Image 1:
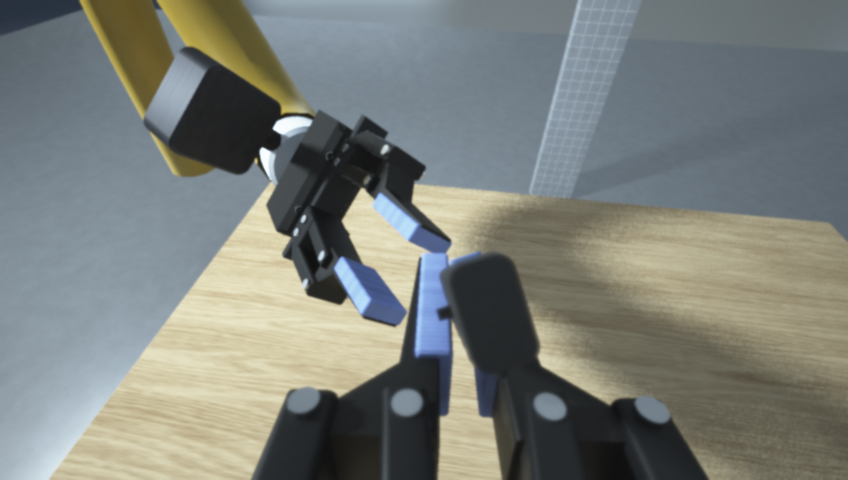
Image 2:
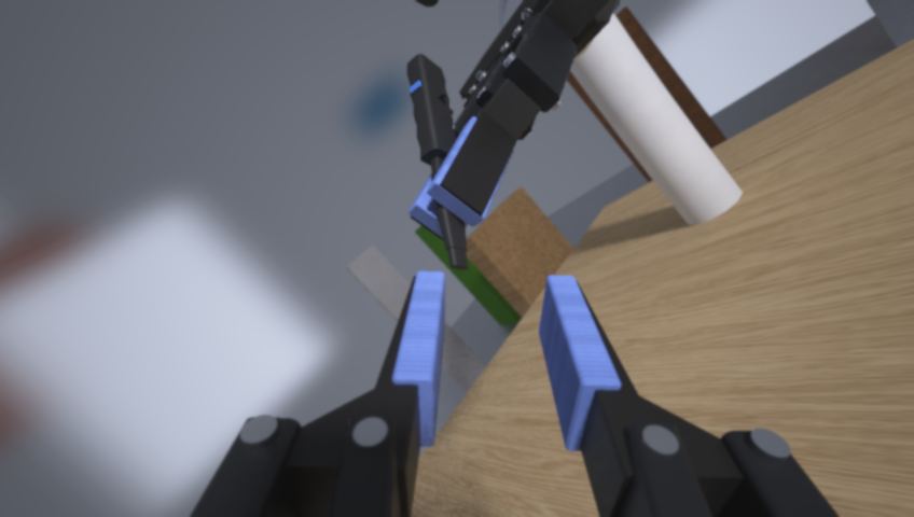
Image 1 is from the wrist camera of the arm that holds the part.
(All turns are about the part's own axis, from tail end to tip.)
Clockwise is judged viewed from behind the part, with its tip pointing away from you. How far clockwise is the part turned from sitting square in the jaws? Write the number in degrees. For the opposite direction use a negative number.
-18
